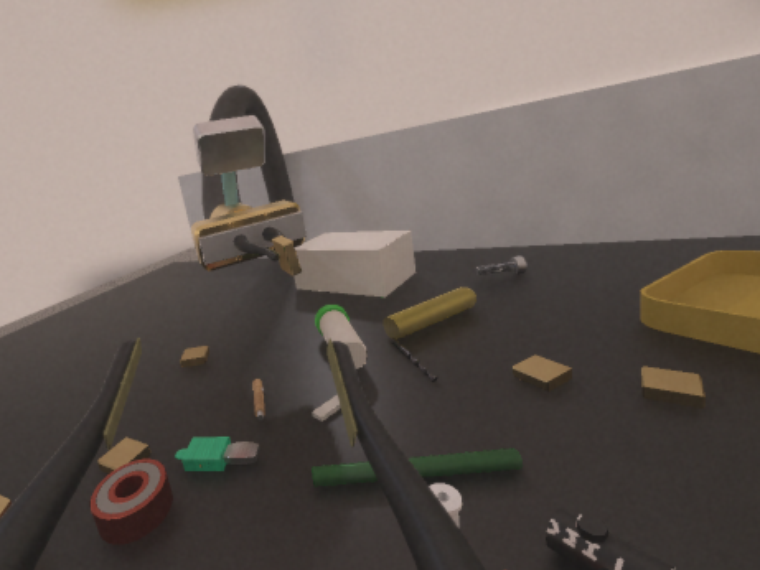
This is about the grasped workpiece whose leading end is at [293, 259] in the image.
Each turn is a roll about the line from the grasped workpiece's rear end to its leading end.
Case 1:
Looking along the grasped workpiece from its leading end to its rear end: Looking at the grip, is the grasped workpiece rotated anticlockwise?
Yes

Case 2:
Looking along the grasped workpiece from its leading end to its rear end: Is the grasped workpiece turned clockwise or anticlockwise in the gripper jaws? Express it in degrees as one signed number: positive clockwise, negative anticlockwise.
-7.0
